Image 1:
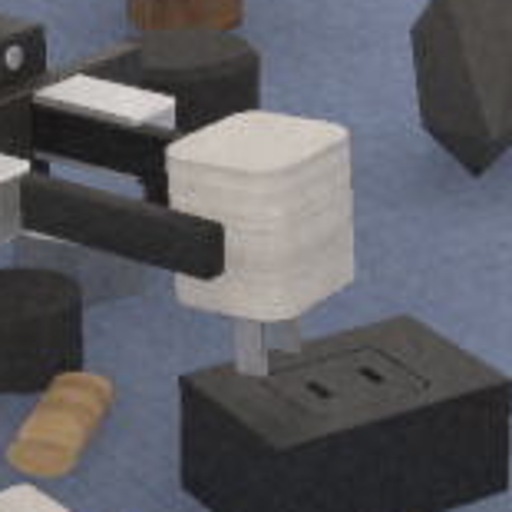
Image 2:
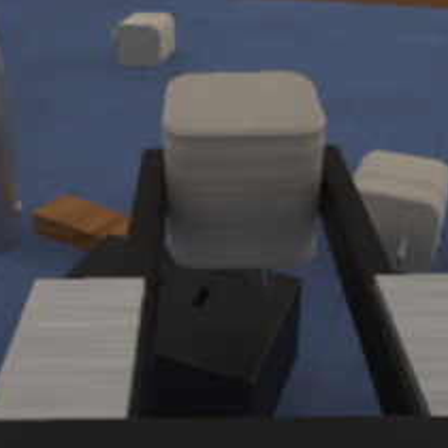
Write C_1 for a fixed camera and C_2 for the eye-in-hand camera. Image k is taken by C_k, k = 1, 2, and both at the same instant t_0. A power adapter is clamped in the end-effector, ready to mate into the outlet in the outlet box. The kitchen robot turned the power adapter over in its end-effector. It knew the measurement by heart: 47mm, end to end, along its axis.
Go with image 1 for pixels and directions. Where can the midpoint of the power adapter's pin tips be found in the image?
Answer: [270, 363]
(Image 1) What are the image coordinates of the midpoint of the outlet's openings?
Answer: [345, 382]
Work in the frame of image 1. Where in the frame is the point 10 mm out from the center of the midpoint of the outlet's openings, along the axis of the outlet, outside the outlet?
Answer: [345, 337]
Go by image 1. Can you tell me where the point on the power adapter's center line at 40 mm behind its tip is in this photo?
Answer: [259, 173]
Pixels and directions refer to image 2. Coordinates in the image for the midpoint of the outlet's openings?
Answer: [178, 291]
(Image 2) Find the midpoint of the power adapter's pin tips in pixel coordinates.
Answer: [239, 285]
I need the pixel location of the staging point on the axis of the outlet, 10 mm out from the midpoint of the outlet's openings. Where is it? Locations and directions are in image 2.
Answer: [177, 257]
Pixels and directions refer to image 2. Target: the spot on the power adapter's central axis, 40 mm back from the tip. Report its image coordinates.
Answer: [241, 131]
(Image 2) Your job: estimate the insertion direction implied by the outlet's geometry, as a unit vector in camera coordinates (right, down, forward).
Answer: [0.03, 0.90, 0.44]
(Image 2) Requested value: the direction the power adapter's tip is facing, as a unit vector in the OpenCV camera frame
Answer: [0.03, 0.87, 0.50]
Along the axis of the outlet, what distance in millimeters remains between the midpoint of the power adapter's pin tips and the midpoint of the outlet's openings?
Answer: 8 mm
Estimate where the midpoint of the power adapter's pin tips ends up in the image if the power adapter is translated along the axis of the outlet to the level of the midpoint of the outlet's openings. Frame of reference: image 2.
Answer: [239, 312]
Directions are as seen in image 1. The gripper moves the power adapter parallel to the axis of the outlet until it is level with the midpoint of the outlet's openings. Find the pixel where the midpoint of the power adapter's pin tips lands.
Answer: [271, 398]
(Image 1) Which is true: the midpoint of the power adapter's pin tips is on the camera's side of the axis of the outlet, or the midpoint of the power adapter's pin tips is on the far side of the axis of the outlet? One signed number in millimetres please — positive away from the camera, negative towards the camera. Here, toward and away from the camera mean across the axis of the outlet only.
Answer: -7
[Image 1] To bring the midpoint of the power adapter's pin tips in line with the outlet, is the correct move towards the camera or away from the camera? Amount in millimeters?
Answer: Away, 7 mm
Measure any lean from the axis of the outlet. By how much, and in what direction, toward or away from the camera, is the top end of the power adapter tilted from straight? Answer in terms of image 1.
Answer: 2° away from the camera
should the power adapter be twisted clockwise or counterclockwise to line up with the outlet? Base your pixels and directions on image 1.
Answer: clockwise
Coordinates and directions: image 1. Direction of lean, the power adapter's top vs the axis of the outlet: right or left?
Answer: Left
